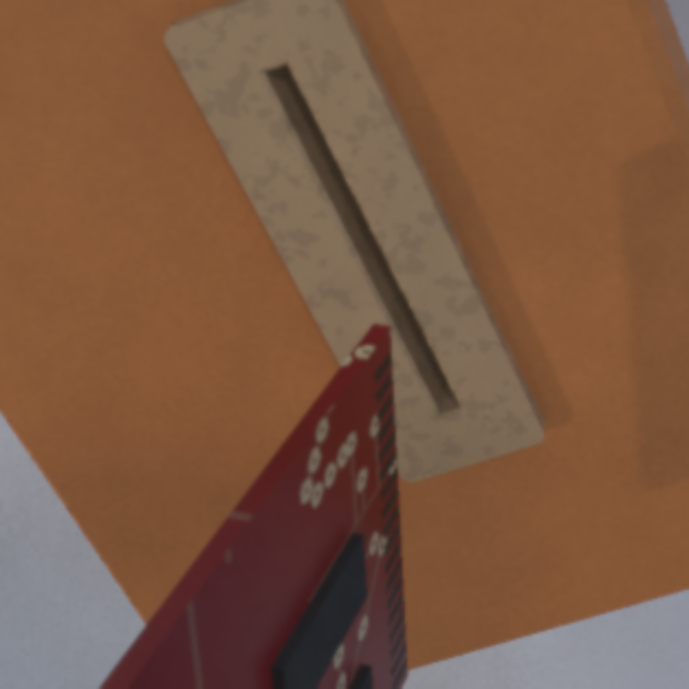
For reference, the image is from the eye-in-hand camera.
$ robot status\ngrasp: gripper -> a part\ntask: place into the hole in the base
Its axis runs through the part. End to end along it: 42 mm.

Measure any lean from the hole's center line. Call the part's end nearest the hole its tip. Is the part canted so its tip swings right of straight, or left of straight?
Right
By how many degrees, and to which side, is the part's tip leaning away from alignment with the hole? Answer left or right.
14 degrees, right
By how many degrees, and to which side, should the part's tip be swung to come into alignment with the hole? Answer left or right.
14 degrees, left
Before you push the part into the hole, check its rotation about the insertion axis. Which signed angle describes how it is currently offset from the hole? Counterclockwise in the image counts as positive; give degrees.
-21°
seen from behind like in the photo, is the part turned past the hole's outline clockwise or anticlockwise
clockwise
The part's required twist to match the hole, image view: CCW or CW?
CCW
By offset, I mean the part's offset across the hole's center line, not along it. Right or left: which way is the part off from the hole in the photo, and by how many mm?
Right, 7.7 mm
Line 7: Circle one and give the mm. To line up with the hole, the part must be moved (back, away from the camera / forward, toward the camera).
Forward, toward the camera, 18.8 mm
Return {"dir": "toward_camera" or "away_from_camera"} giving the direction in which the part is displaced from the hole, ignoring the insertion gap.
{"dir": "away_from_camera"}
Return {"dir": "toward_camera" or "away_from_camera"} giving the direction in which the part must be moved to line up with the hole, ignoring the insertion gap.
{"dir": "toward_camera"}
